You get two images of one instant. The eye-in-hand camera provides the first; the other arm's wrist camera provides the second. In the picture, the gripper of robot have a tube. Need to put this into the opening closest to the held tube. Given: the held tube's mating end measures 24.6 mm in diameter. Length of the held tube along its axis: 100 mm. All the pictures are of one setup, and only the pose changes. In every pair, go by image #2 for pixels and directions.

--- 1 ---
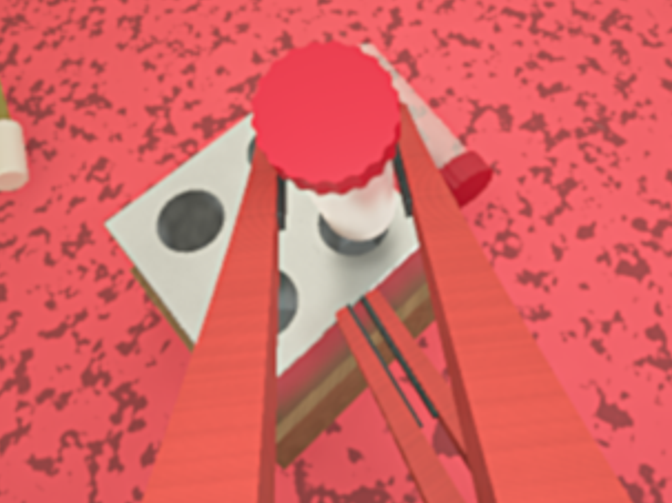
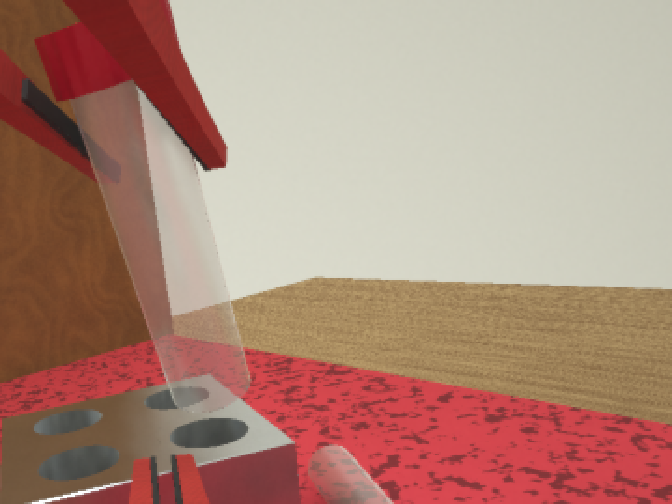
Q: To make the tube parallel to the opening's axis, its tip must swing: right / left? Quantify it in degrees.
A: left, 8°

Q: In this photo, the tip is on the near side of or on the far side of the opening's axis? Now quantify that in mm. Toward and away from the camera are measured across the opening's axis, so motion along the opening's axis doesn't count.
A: near side, 1.4 mm

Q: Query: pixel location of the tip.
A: (212, 391)

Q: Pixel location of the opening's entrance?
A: (208, 432)

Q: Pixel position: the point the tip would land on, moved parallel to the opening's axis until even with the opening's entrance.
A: (217, 432)

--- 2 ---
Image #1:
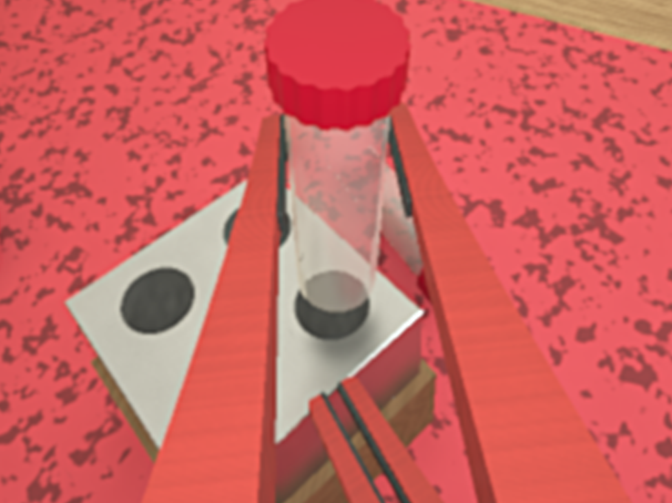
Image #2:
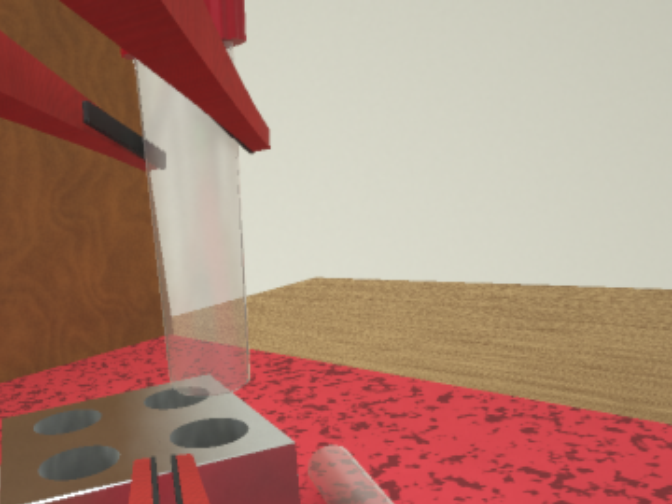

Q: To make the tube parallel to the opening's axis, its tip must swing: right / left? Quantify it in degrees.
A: right, 3°

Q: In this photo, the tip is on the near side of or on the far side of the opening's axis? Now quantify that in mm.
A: near side, 1.1 mm

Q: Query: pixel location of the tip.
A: (210, 382)

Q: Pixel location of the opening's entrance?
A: (208, 432)

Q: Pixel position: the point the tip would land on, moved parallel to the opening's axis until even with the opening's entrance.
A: (216, 432)
